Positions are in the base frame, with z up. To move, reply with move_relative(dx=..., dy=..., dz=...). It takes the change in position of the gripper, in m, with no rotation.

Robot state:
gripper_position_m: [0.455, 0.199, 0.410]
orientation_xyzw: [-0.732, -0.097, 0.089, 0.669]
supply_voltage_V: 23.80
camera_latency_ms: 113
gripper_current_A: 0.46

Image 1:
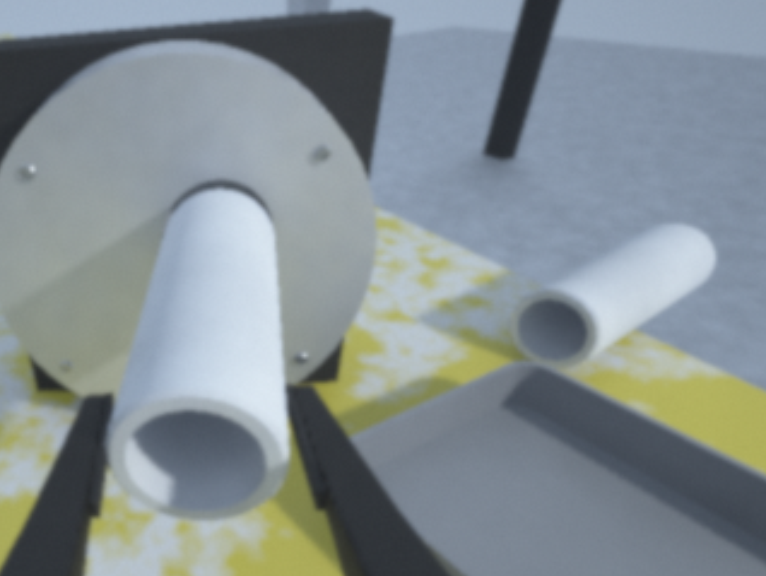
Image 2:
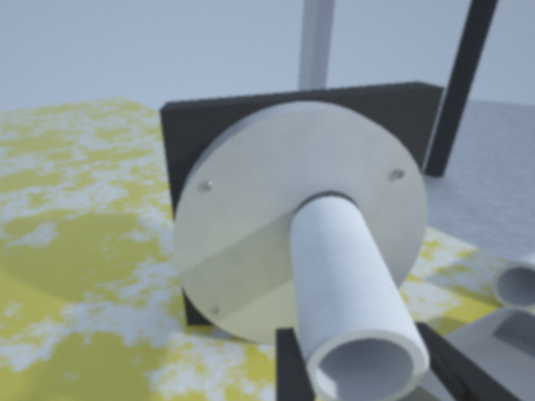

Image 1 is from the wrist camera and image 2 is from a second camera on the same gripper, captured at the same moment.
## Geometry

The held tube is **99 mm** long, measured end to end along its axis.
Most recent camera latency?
113 ms

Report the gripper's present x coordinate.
0.455

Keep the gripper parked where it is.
move_relative(dx=0.000, dy=0.000, dz=0.000)
